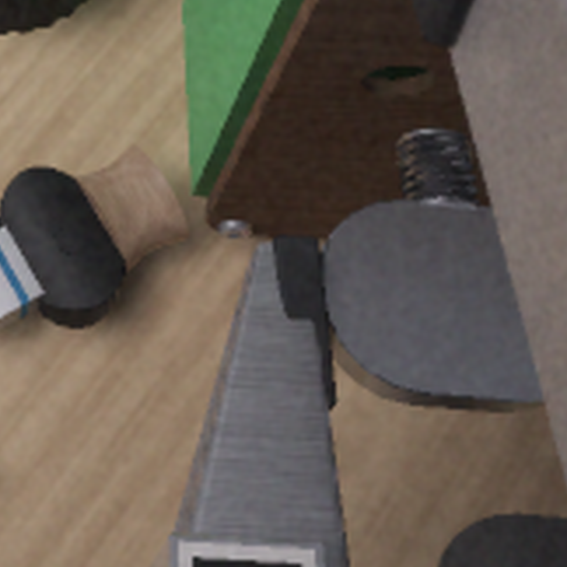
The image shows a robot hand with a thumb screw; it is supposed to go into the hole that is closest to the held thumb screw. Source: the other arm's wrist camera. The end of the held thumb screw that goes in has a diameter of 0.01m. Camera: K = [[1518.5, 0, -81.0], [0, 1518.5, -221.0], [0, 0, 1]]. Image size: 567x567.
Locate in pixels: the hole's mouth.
(398, 80)
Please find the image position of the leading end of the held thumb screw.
(432, 140)
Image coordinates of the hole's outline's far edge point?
(401, 95)
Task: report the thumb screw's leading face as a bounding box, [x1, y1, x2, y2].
[396, 127, 469, 153]
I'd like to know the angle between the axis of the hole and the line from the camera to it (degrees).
67
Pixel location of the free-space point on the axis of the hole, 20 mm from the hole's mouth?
(417, 218)
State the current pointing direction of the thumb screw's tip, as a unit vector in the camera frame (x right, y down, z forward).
[0.08, -0.82, 0.56]
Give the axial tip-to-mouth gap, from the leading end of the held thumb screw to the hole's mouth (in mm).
9.9
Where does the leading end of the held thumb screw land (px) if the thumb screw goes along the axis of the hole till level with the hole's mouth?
(423, 73)
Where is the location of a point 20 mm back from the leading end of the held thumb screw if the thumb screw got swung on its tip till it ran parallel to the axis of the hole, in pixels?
(454, 287)
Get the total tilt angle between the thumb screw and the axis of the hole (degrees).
1
